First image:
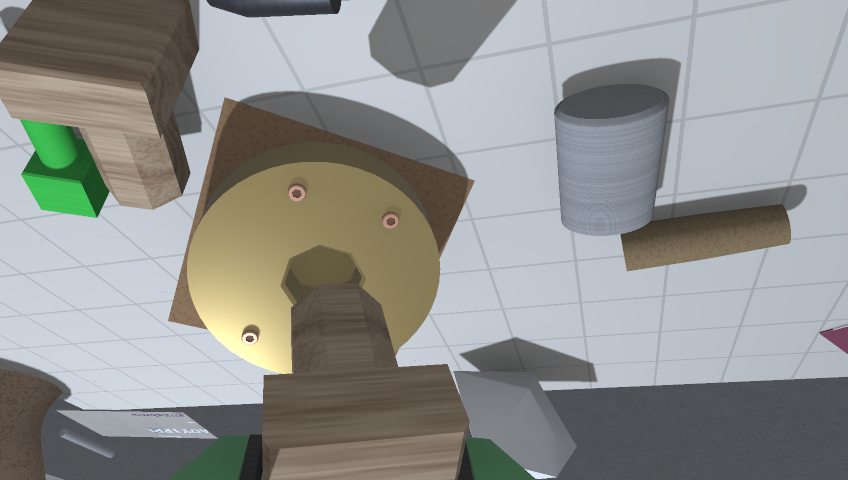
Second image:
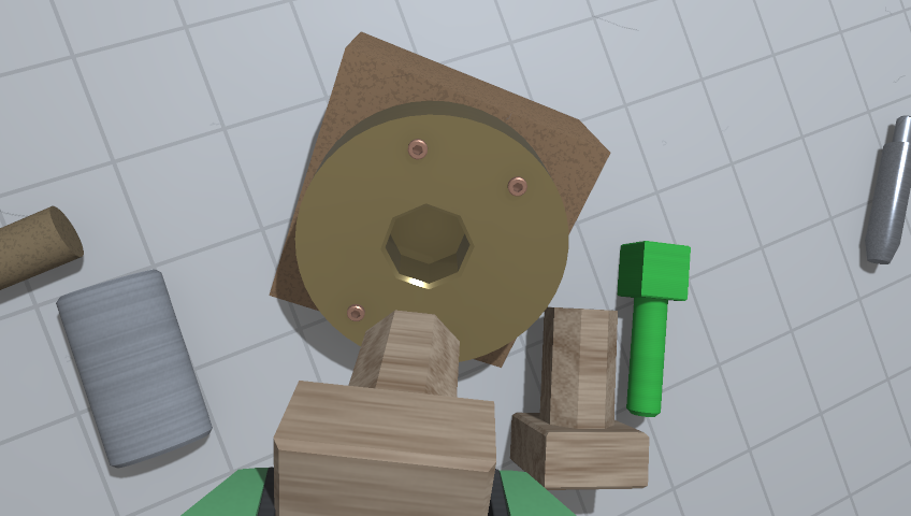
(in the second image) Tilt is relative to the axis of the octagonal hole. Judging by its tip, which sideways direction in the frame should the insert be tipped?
Left

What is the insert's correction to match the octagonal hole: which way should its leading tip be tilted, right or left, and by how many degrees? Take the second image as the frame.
Left, 4 degrees

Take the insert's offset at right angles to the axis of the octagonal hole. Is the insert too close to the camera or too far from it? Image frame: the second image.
Too far

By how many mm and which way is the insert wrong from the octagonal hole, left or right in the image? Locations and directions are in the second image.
3.1 mm left

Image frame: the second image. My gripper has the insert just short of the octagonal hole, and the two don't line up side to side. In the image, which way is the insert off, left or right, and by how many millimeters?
Left, 3.1 mm
